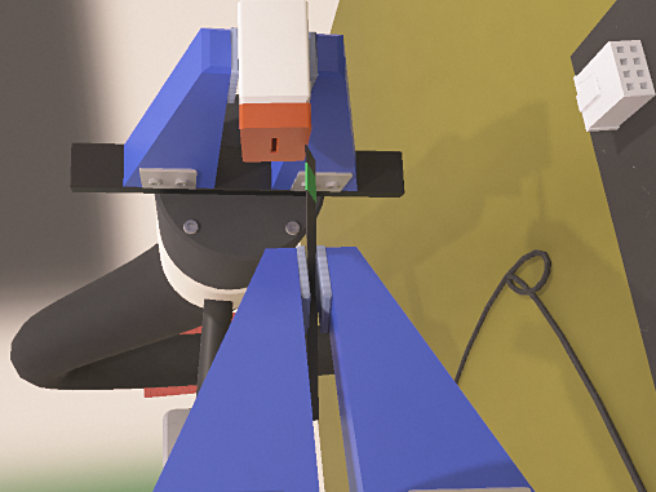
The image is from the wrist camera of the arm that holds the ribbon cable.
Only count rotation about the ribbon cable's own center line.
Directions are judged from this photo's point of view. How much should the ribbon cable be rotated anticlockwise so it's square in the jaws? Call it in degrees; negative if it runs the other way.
-16.1

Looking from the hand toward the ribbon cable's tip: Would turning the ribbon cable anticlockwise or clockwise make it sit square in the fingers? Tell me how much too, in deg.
clockwise, 16.1°

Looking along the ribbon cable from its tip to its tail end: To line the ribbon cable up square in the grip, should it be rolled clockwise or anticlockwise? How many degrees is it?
anticlockwise, 16.1°
